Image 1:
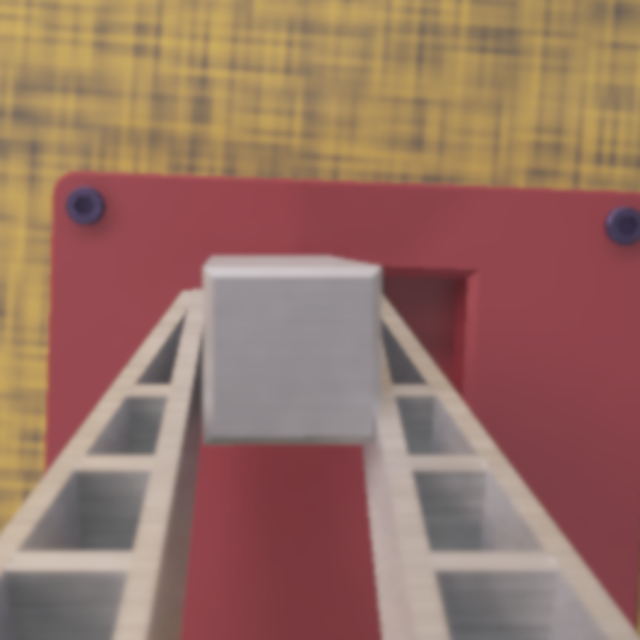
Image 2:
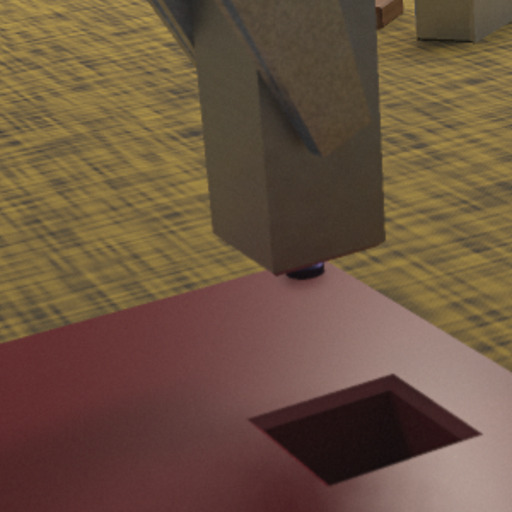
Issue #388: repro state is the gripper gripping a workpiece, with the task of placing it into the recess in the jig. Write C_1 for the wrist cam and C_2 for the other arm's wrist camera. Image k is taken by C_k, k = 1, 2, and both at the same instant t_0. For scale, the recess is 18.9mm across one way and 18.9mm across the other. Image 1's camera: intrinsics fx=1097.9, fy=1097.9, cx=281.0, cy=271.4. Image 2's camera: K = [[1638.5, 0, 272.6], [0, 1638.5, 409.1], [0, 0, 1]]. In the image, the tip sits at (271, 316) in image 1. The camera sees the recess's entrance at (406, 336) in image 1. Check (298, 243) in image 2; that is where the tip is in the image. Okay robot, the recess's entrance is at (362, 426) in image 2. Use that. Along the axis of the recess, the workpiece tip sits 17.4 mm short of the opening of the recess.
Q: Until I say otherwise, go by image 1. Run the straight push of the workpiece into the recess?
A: Not yet. Swing the workpiece's tail end 3° left, pivoting on its tip. Turn it 2° clockwise, as seen from its tail end. Move the workpiece 21.1 mm right and 4.5 mm down in the image. Then guide it straight in.
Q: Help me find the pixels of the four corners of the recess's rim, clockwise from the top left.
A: (348, 274), (469, 278), (464, 399), (344, 394)
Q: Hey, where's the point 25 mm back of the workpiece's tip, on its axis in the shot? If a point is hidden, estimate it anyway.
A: (279, 331)
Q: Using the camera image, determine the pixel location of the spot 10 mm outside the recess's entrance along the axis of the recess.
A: (414, 342)
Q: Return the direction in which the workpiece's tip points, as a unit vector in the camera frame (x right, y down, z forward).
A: [-0.05, -0.03, 1.00]
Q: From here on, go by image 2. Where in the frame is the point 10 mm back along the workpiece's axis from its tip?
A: (293, 171)
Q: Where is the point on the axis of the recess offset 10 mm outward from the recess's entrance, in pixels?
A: (356, 354)
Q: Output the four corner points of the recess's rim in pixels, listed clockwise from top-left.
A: (261, 420), (389, 380), (467, 433), (332, 478)
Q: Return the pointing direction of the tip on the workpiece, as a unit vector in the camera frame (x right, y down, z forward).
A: [0.07, 0.87, 0.48]
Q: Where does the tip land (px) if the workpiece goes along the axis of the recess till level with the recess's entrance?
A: (309, 361)
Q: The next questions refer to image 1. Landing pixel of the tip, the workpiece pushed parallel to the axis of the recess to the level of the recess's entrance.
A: (272, 308)
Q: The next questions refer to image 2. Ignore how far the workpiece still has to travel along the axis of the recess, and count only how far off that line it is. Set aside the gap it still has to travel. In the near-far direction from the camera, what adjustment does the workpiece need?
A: Move it nearer the camera.
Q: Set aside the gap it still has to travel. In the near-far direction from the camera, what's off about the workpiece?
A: It's too far from the camera.
